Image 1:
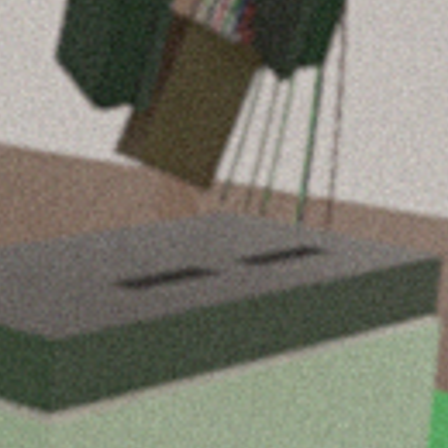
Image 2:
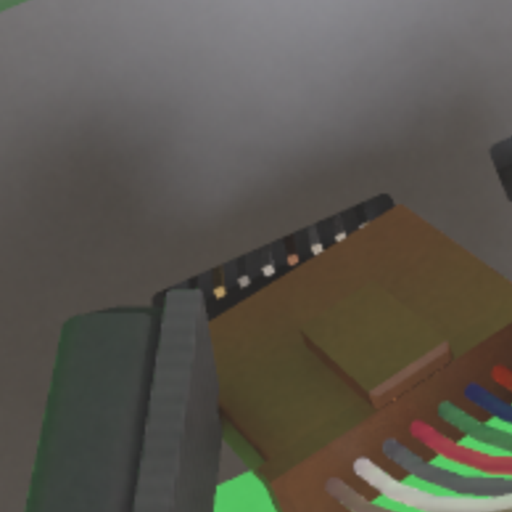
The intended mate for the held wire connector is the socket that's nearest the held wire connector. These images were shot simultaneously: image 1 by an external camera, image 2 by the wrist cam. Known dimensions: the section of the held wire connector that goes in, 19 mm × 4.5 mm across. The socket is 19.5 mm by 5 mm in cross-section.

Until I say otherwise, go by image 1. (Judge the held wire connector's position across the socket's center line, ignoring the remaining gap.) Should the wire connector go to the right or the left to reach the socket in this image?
The right
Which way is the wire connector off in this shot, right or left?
It's off to the left.
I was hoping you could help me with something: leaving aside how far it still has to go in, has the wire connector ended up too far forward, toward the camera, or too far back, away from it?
back
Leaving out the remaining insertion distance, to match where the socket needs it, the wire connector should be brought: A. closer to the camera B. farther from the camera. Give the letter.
A
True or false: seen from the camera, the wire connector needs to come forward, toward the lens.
True
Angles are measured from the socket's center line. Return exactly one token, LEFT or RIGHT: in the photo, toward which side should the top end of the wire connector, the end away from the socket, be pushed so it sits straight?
LEFT
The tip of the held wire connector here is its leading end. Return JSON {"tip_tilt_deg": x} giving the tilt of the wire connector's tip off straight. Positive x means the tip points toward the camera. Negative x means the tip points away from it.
{"tip_tilt_deg": 9}
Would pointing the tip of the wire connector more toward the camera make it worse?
Yes
